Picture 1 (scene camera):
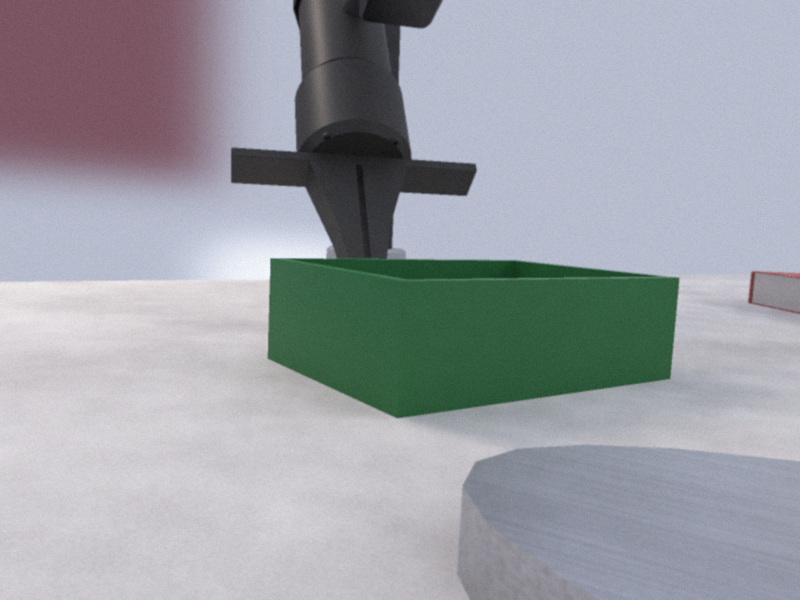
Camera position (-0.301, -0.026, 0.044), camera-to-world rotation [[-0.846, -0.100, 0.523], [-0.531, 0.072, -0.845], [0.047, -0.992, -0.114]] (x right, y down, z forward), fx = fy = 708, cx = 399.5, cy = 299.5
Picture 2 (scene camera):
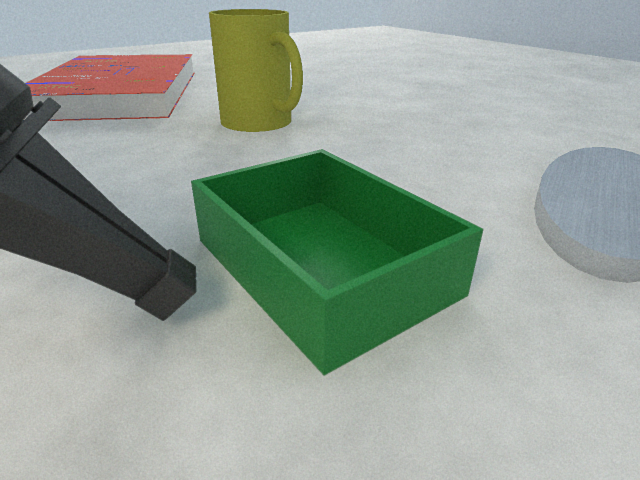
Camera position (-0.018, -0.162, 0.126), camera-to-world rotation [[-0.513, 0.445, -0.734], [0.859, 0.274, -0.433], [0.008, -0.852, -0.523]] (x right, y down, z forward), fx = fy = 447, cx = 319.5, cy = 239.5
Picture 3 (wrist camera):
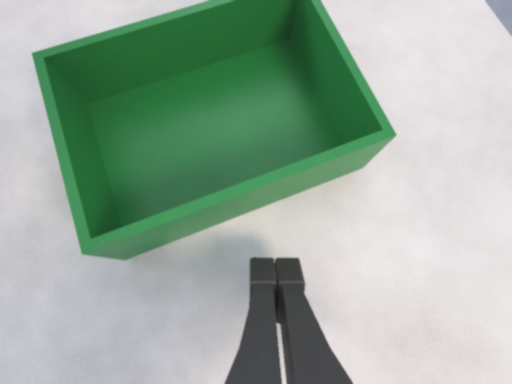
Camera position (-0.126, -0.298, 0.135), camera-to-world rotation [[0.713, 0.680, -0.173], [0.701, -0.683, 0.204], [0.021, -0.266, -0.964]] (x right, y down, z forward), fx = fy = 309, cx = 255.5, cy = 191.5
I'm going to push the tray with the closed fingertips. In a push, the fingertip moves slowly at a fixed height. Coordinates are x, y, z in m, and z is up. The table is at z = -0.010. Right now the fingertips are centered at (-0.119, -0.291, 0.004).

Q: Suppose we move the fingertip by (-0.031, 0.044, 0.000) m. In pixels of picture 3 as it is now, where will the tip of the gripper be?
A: (290, 156)

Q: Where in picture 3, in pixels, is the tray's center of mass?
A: (215, 122)

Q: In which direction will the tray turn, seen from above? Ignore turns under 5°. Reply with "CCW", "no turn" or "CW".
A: CCW
